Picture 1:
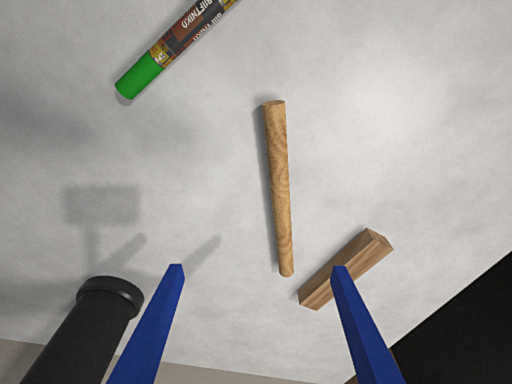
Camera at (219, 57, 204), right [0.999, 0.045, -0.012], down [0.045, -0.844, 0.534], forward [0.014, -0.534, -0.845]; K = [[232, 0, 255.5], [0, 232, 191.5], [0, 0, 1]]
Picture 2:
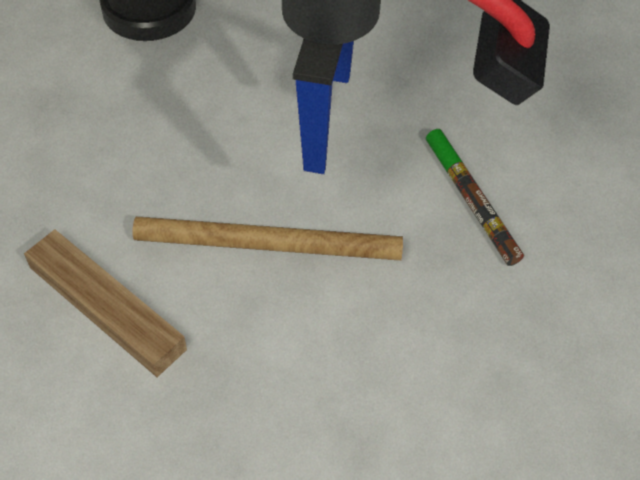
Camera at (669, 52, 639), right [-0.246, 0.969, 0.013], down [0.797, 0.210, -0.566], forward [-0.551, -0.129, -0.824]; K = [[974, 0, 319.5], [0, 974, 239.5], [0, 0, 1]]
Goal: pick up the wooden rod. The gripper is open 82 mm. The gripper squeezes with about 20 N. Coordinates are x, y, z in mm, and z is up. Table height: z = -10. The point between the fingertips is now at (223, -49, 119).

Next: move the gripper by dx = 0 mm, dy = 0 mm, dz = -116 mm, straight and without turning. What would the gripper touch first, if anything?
Nothing
